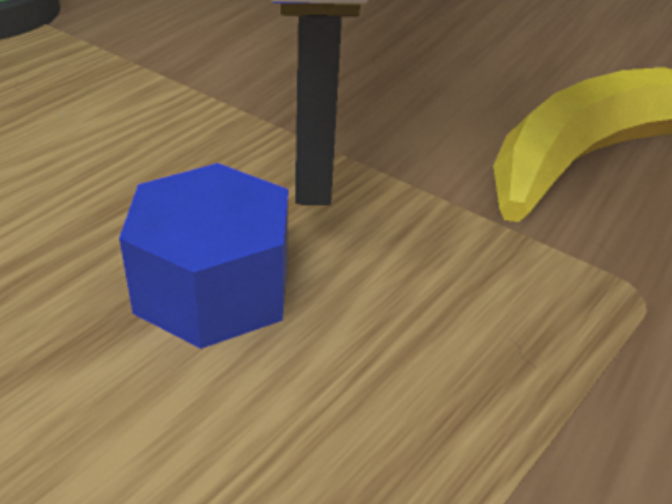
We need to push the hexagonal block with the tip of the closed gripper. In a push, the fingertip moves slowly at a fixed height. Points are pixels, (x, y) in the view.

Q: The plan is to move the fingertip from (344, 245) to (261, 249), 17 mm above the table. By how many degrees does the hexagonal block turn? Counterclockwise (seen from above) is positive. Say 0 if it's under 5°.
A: 0
